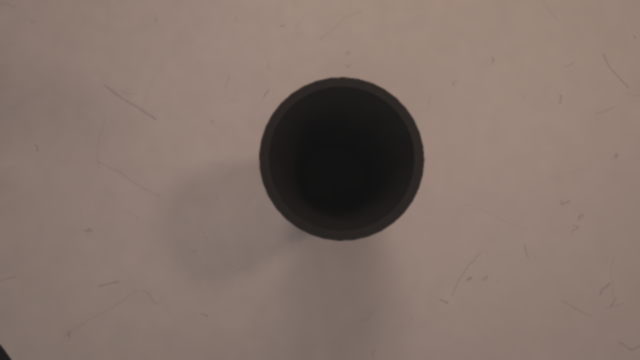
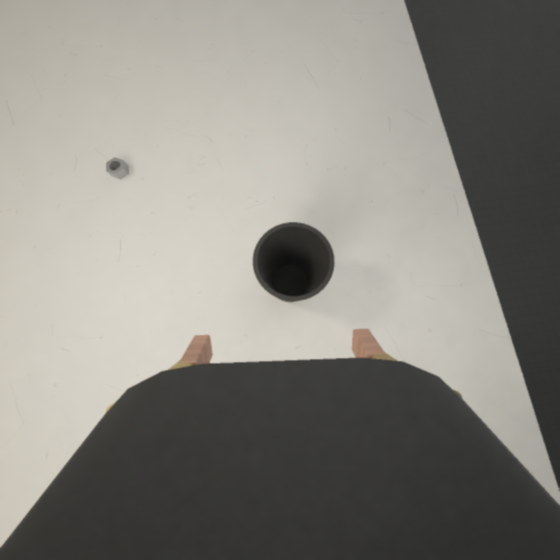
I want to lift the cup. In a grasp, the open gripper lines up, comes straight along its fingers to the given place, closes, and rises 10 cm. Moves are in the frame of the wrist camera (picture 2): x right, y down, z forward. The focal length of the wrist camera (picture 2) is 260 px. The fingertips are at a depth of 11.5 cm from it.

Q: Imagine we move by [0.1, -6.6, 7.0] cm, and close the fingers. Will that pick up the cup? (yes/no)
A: no
